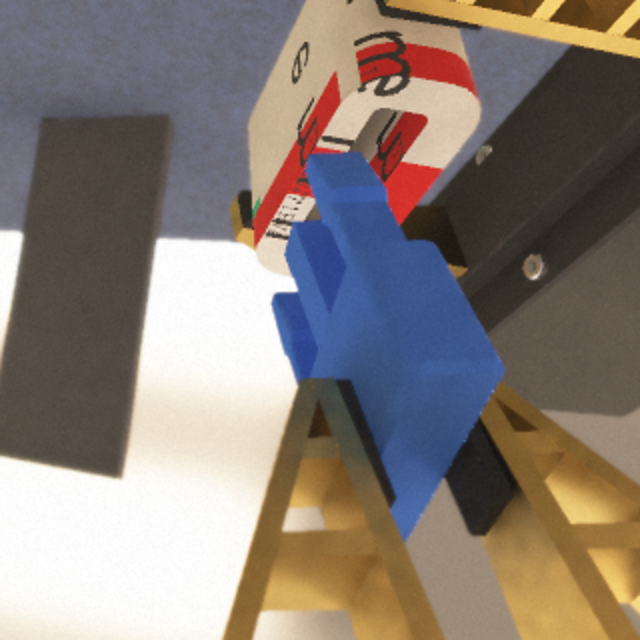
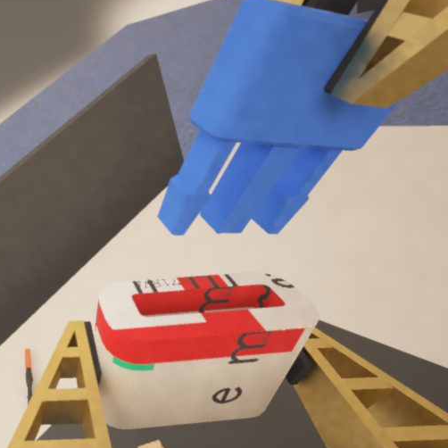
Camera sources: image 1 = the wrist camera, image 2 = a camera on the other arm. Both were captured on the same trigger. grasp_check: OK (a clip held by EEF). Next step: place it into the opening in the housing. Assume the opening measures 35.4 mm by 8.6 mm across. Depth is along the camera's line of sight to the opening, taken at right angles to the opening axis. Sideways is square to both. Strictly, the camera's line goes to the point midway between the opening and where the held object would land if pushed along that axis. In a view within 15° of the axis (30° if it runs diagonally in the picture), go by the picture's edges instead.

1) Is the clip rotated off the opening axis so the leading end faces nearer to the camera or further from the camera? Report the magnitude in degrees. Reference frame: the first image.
Further, 6°

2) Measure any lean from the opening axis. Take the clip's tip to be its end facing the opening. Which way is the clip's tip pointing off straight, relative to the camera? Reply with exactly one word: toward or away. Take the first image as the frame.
away

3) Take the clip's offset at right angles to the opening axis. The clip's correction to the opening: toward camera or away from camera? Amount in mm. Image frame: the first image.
Away from camera, 7.6 mm.

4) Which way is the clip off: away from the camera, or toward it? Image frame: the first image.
toward

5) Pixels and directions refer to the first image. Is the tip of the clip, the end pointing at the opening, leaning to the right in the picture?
No

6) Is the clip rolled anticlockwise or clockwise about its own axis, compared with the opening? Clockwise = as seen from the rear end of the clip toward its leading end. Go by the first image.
Anticlockwise

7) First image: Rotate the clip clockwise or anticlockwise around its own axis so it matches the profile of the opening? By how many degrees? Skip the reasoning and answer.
Clockwise, 9°

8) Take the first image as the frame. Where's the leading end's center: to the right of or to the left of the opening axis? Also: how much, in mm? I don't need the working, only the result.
Left, 6.7 mm
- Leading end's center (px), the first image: [312, 235]
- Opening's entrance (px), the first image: [352, 188]
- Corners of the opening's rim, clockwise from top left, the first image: [376, 106], [432, 116], [332, 256], [286, 248]
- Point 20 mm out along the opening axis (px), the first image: [366, 285]
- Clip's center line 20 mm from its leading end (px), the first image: [351, 331]
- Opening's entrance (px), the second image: [206, 299]
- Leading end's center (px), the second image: [218, 225]
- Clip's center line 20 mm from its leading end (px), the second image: [269, 145]
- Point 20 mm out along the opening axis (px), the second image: [231, 227]
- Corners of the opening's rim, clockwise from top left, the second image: [129, 294], [266, 283], [288, 306], [141, 317]
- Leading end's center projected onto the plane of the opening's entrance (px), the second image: [202, 275]
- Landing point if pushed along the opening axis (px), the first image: [304, 164]
